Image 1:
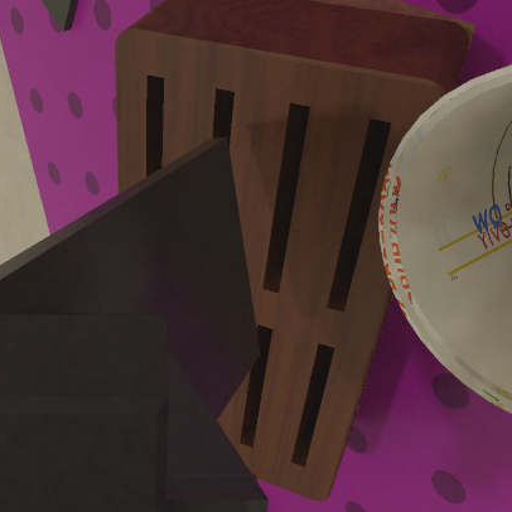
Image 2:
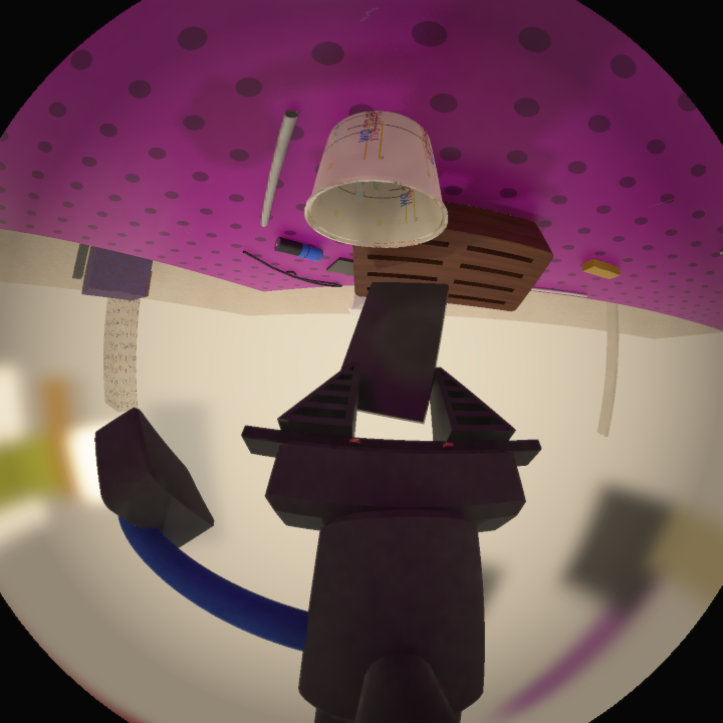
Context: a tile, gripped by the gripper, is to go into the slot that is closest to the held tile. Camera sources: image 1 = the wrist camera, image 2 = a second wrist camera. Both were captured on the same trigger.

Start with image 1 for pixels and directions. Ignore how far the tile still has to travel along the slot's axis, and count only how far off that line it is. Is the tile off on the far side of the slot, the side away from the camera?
Yes
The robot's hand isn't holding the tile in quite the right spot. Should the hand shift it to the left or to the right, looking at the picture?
It should shift it to the right.
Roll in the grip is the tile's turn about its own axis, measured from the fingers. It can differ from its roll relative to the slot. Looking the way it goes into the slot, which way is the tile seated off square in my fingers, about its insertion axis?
Counterclockwise
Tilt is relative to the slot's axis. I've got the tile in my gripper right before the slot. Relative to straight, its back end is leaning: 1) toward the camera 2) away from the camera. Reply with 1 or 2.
1
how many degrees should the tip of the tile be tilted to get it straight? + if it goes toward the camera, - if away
+11°
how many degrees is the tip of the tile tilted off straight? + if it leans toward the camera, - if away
-11°
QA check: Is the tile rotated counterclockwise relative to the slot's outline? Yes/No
Yes
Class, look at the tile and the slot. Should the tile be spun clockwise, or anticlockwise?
clockwise
